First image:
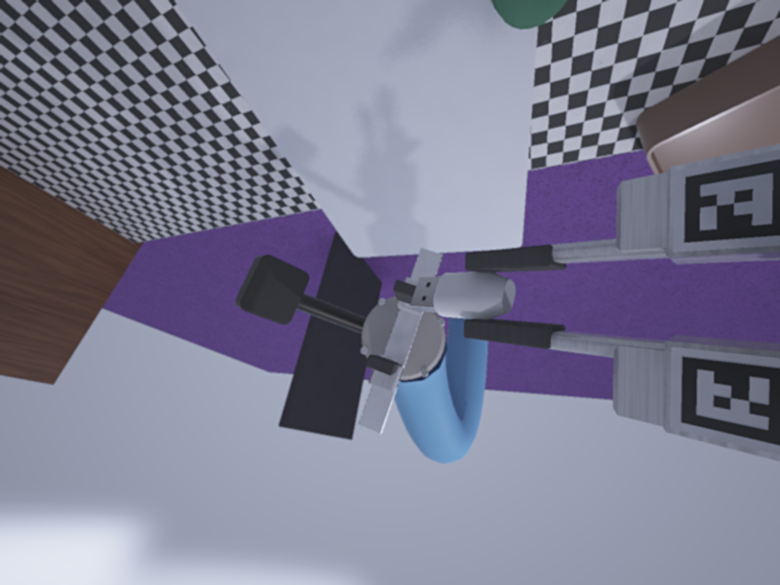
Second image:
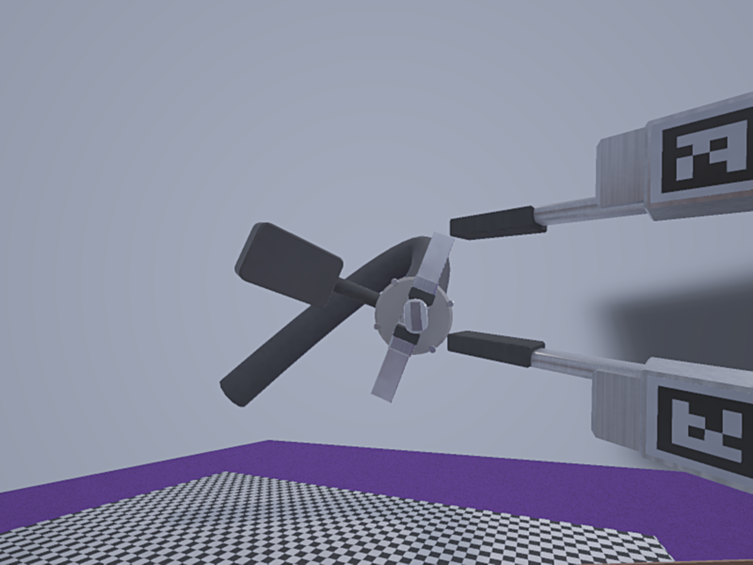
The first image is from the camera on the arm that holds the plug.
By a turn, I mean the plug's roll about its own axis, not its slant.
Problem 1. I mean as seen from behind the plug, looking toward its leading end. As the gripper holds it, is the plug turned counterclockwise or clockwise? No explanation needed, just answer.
Clockwise
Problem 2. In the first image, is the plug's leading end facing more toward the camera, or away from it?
Away
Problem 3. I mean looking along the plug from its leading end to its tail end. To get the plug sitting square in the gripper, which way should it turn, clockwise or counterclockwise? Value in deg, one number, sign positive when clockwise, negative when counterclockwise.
25
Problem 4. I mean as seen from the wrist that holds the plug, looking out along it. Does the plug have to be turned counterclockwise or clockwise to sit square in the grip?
Counterclockwise
